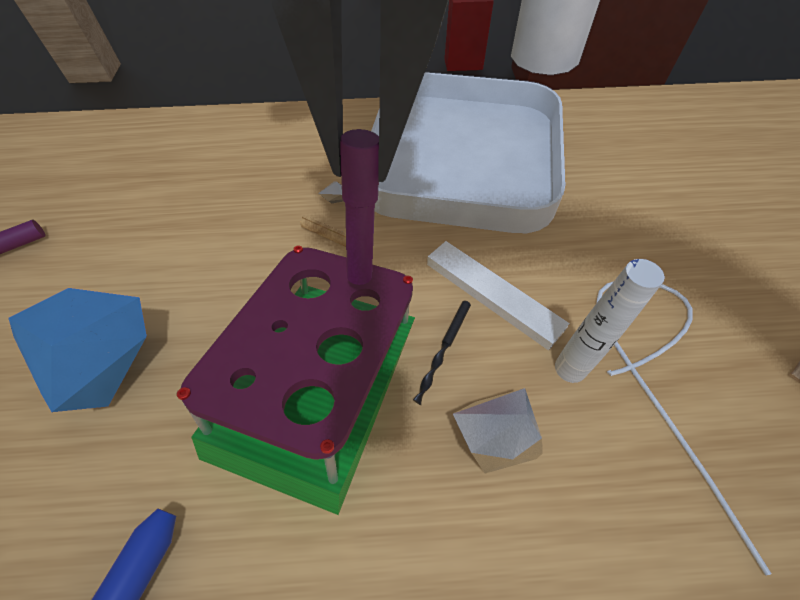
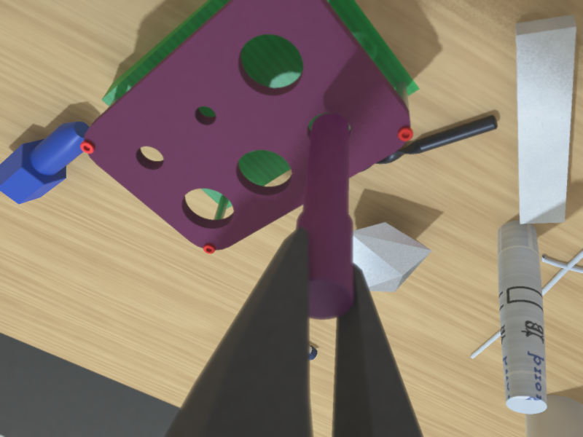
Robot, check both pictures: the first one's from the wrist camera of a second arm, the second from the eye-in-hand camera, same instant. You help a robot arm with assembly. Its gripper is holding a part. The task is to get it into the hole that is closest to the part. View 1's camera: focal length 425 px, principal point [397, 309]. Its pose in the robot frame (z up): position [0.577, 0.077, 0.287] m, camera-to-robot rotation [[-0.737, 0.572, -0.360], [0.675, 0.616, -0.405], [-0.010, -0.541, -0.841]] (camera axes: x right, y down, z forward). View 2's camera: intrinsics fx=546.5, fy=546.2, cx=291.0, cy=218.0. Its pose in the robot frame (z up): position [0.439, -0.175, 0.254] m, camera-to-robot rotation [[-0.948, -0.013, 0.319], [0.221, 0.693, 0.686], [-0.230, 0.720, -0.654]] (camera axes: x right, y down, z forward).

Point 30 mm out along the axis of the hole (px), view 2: [324, 175]
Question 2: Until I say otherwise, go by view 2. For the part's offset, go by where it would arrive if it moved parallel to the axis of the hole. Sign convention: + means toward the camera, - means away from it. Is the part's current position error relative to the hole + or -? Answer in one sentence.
The error is +.
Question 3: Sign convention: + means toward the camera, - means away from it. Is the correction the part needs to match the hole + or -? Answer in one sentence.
The correction is -.
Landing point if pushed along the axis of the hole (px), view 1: [359, 289]
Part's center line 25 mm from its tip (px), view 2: [328, 169]
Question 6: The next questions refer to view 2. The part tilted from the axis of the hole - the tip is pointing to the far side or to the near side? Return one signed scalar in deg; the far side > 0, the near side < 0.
-1
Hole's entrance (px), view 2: [328, 131]
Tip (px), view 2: [330, 129]
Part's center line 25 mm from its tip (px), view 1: [359, 242]
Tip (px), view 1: [359, 275]
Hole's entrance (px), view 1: [365, 299]
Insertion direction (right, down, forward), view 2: [0.11, -0.66, 0.74]
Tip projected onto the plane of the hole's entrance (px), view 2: [331, 113]
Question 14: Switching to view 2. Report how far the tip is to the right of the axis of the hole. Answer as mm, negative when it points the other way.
0.5
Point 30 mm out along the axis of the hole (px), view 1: [364, 261]
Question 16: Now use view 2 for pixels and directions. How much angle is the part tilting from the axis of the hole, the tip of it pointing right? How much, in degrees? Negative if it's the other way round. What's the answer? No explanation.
-1
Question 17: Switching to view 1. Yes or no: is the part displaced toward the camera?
No
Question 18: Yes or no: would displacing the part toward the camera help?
Yes
